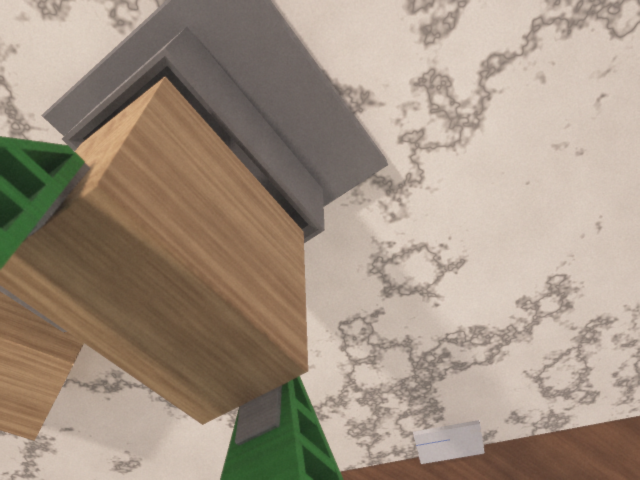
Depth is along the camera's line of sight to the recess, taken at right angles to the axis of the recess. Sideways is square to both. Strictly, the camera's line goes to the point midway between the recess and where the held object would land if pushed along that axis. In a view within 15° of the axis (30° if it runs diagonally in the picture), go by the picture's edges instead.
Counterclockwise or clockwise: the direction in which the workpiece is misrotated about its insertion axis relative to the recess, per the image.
clockwise

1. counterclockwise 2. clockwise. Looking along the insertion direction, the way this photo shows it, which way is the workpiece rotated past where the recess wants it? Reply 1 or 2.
2

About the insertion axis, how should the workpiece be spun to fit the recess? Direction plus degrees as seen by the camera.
CCW 1.5°

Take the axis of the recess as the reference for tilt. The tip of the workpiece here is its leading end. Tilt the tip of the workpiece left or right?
Right

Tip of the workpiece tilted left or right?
Left

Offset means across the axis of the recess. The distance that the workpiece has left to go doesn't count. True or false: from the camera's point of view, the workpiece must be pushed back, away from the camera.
True

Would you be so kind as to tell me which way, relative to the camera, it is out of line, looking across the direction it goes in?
Toward the camera

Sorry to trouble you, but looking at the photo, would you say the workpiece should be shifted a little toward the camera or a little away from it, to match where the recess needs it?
away
